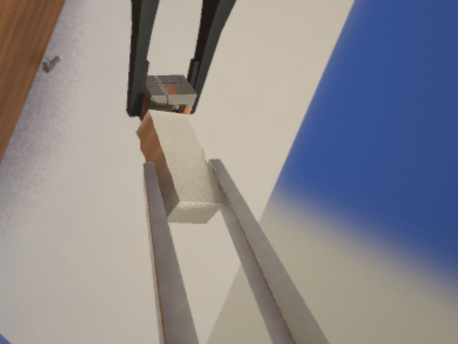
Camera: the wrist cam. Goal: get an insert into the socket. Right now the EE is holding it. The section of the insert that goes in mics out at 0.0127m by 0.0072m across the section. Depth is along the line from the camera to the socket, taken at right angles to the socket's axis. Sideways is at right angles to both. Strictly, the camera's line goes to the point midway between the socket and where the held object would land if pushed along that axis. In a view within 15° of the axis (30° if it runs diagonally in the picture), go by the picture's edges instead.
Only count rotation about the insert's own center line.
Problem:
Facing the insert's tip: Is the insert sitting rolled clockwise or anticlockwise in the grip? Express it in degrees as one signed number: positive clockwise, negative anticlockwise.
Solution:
-20
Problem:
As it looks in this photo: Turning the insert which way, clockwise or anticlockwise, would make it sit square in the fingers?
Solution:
anticlockwise
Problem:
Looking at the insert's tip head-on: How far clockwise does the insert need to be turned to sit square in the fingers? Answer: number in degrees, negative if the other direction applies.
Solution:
20
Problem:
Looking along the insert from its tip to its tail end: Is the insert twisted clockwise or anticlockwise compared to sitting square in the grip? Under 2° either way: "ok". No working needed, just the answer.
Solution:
anticlockwise
